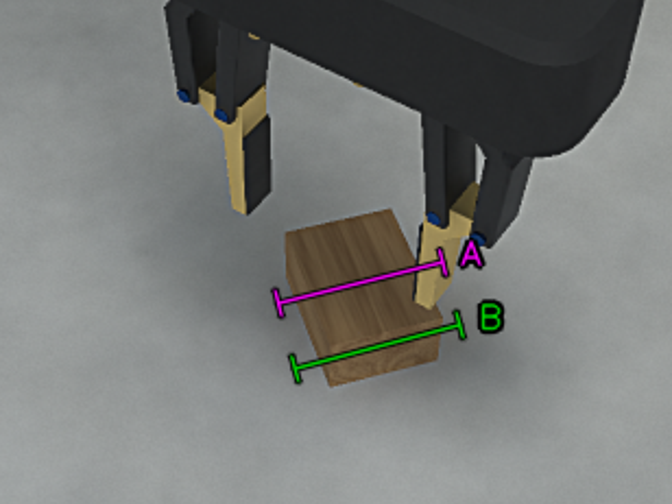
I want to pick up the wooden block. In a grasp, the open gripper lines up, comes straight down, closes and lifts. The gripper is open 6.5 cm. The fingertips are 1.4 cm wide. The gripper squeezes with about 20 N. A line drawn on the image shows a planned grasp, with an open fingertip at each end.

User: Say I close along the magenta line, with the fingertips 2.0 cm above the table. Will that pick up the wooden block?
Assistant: Yes
